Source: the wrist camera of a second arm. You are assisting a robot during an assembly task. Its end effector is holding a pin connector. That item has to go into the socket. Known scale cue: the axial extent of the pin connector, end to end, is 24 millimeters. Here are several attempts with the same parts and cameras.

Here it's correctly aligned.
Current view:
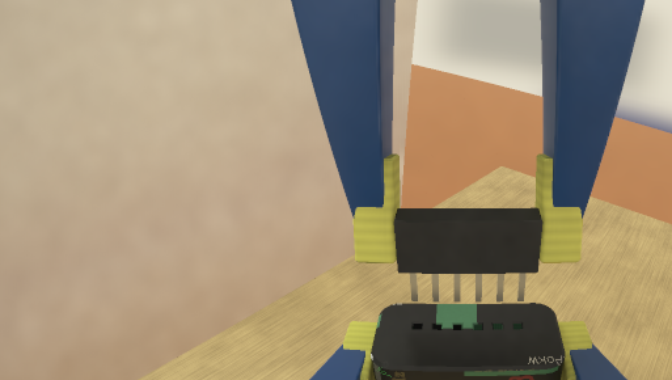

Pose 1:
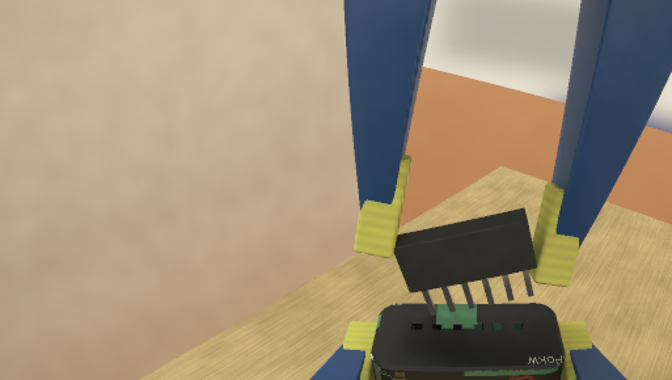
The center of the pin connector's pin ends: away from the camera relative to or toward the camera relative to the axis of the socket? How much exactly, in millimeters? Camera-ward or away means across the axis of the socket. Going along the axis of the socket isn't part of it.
4.7 mm away

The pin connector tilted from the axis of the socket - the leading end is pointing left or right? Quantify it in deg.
14.0 degrees right

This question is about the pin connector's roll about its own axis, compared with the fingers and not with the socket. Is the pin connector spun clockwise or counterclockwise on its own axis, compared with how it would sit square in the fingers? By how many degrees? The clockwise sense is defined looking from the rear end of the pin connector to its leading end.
0.1 degrees counterclockwise

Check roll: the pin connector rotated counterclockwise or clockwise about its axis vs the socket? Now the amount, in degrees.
0.0 degrees

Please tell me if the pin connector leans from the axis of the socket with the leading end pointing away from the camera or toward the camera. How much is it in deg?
0.8 degrees away

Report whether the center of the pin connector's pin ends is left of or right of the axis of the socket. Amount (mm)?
3.5 mm right
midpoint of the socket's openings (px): (467, 326)

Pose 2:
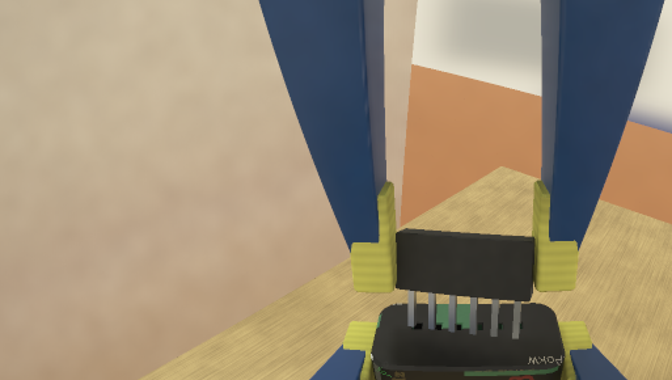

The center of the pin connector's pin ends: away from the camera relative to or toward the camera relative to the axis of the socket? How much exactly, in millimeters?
5.9 mm toward

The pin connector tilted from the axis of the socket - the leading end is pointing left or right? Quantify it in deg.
1.3 degrees left

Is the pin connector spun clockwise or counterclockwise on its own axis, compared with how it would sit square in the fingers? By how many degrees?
13.8 degrees clockwise

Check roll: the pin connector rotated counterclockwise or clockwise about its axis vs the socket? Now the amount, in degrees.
14.3 degrees clockwise

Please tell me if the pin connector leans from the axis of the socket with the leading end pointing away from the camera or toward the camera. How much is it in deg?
21.2 degrees toward

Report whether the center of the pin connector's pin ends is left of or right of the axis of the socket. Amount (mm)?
1.2 mm left
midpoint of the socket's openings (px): (467, 326)
